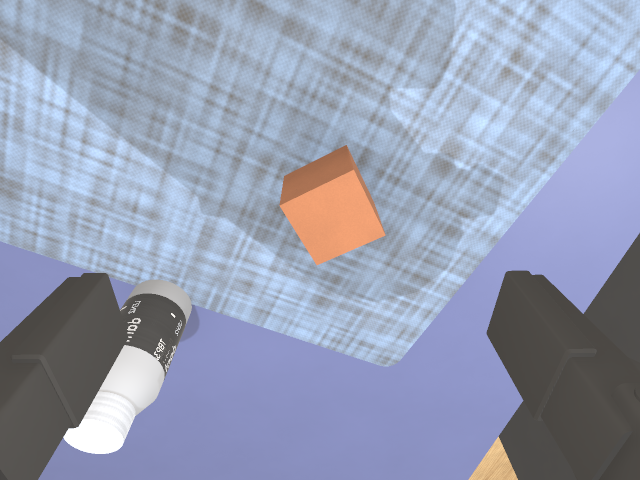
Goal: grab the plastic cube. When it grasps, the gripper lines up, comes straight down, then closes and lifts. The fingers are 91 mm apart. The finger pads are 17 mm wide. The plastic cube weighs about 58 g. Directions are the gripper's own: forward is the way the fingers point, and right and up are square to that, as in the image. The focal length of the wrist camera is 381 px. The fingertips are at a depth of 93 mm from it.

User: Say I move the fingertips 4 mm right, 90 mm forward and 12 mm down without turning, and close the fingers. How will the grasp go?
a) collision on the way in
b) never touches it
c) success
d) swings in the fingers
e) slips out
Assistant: b
